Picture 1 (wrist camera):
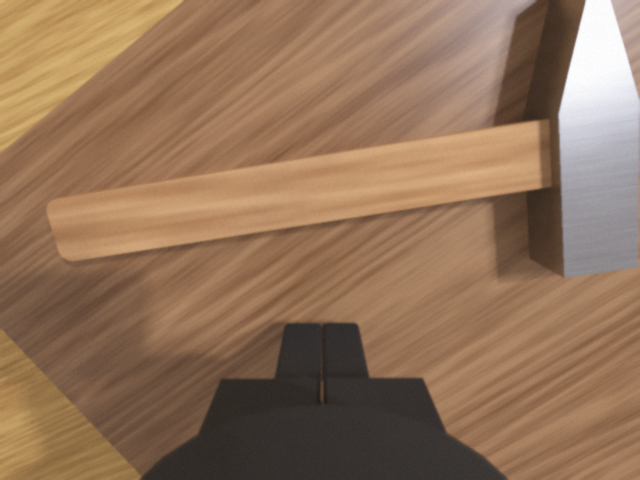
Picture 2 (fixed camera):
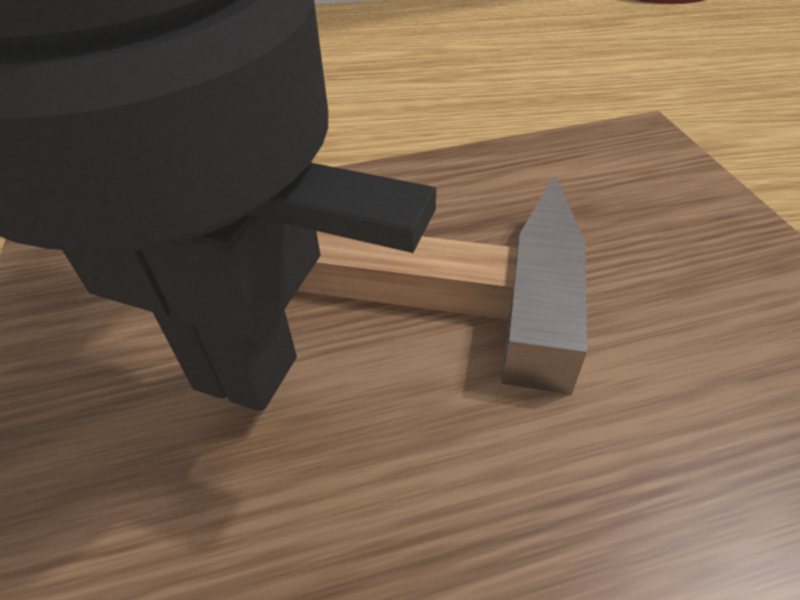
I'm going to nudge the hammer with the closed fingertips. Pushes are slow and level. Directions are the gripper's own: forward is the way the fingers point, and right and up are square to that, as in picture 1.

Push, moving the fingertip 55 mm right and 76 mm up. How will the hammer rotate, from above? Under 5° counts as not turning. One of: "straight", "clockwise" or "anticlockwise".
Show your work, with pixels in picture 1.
The push goes from (321, 350) to (507, 110).
In picture 1, it goes mostly up.
The center of mass is at (546, 160).
The push's line passes left of the center of mass.
Pushing up, left of the center of mass, turns it clockwise.
Answer: clockwise

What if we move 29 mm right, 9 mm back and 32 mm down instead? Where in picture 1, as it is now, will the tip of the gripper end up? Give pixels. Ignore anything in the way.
(411, 453)

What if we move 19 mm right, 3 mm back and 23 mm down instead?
(377, 417)

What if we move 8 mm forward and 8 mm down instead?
(321, 360)

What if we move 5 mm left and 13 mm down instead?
(306, 385)
